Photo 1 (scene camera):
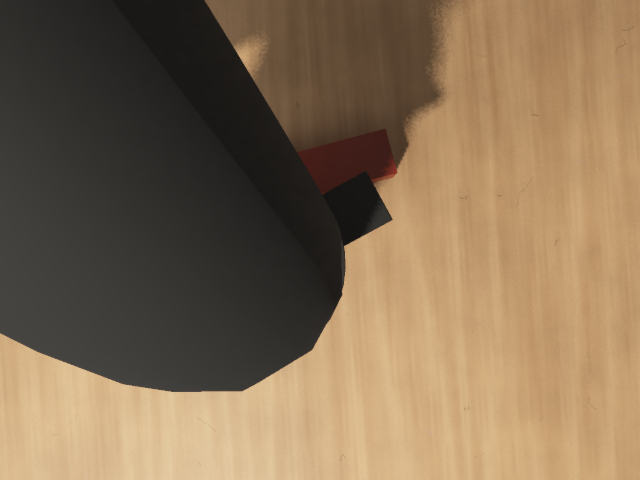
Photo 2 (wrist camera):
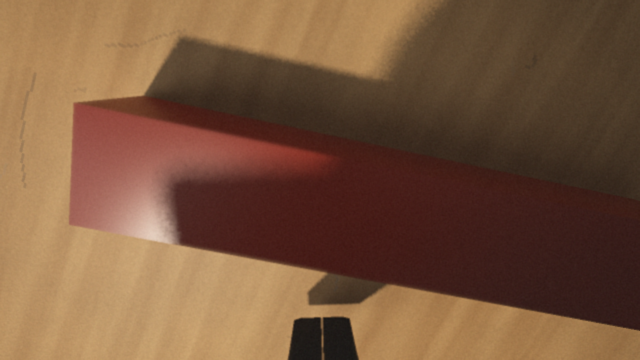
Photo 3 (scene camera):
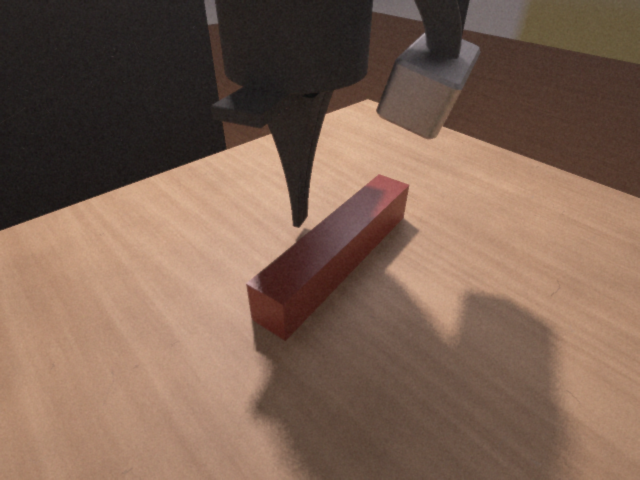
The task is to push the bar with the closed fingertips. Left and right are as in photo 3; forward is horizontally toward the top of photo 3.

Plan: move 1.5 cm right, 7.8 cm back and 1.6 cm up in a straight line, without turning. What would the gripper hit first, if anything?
The bar
